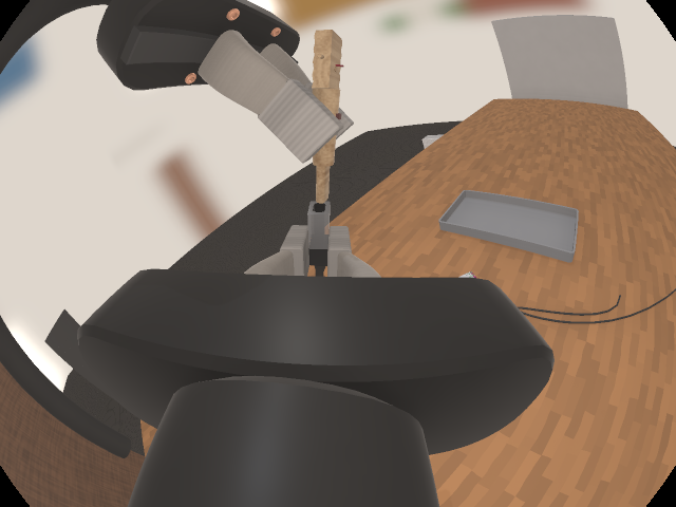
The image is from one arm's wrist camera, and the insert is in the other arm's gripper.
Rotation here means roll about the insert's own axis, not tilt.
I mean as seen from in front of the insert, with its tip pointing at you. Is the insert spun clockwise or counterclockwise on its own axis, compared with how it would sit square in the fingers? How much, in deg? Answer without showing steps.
0°
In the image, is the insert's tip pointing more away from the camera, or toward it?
away
